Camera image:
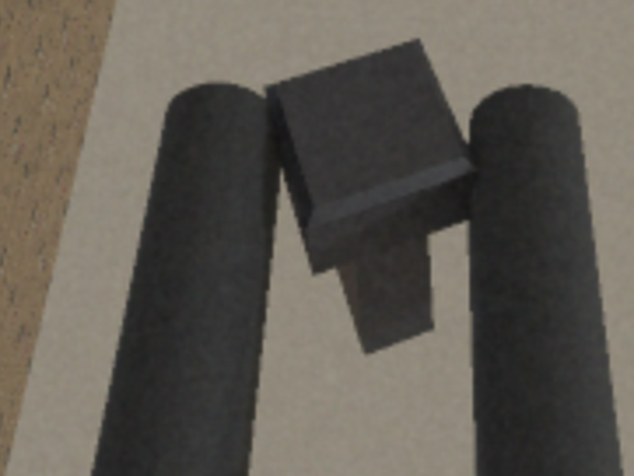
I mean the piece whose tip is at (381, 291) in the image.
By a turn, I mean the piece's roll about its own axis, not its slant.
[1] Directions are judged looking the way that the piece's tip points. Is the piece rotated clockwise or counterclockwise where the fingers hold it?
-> Counterclockwise
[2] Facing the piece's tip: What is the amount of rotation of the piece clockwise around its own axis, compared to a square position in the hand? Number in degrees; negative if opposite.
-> +20
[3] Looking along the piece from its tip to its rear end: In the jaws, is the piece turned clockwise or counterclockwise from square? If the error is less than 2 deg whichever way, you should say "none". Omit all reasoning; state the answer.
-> Clockwise
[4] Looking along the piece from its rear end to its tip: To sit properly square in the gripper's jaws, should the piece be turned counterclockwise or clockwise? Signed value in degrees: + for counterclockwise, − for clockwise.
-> -20
